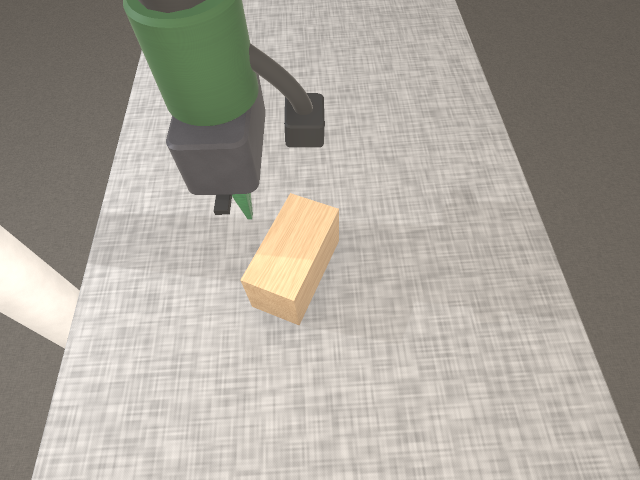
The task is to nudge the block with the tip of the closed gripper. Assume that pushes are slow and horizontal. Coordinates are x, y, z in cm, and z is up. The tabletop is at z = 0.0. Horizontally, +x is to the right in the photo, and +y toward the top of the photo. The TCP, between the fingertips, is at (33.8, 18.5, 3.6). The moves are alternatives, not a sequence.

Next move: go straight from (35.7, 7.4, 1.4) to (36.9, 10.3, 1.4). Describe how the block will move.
It slides along with almost no turn.

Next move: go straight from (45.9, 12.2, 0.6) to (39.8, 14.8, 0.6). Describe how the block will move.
It slides, and turns counterclockwise by about 20° (seen from above).

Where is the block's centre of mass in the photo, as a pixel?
(294, 258)

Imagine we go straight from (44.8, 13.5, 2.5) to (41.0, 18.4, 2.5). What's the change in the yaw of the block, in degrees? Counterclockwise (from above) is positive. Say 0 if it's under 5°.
21

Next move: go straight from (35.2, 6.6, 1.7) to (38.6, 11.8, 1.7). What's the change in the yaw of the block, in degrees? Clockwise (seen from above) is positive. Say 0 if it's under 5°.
-10

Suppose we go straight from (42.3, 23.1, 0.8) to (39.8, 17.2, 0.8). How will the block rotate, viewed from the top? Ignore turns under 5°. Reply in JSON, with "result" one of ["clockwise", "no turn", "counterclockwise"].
{"result": "no turn"}

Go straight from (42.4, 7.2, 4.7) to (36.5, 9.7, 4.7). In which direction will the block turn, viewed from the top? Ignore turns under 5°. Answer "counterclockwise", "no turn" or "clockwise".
clockwise

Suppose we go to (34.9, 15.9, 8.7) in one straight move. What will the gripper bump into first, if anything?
Nothing

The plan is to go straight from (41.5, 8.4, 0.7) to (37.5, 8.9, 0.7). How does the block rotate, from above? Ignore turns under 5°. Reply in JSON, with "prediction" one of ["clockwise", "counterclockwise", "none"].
{"prediction": "clockwise"}

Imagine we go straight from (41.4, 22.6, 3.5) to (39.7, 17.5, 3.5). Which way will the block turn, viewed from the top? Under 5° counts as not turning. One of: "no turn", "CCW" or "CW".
no turn

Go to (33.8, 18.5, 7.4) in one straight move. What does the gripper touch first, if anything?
Nothing

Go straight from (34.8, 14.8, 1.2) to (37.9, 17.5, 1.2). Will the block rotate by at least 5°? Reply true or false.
true

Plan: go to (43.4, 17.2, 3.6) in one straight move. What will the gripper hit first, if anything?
The block

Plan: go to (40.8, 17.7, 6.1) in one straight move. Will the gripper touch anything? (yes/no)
yes
